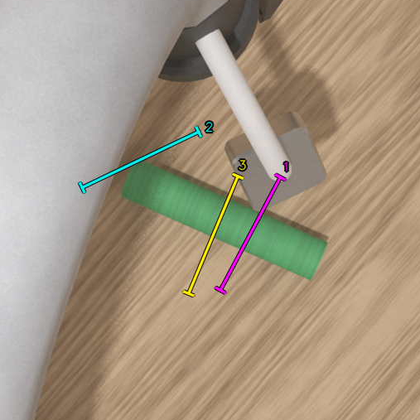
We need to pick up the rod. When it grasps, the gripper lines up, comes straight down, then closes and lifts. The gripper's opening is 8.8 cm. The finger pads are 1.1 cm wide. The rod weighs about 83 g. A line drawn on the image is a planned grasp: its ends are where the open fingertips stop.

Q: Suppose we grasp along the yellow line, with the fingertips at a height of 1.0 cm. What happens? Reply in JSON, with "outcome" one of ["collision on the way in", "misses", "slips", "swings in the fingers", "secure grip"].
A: {"outcome": "secure grip"}
